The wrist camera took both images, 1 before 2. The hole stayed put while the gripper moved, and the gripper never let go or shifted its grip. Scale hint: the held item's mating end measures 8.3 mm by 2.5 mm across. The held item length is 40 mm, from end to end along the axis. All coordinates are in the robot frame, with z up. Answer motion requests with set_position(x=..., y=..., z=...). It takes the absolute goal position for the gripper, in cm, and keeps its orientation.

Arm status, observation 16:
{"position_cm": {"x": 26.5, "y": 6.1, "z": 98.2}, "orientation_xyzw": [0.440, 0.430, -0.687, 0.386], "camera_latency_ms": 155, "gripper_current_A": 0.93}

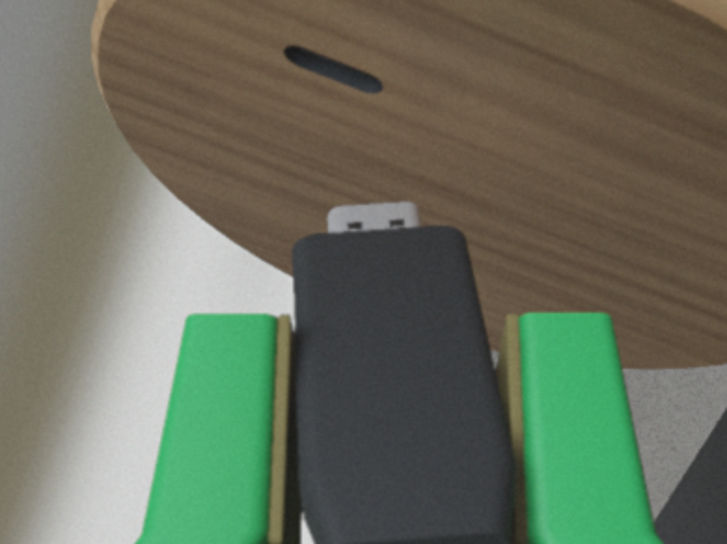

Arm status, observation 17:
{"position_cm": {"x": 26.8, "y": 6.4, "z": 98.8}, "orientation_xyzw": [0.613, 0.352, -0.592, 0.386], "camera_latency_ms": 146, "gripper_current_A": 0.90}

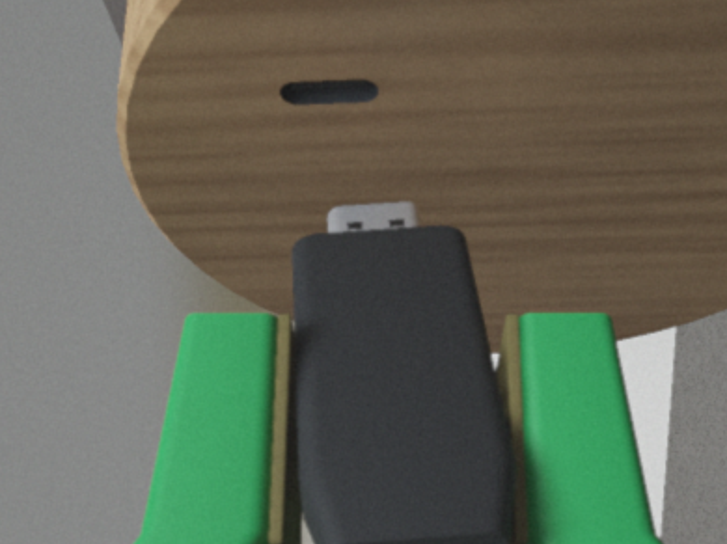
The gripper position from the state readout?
{"x": 26.8, "y": 6.4, "z": 98.8}

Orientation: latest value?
[0.613, 0.352, -0.592, 0.386]

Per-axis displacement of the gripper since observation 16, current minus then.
{"x": 0.3, "y": 0.3, "z": 0.6}
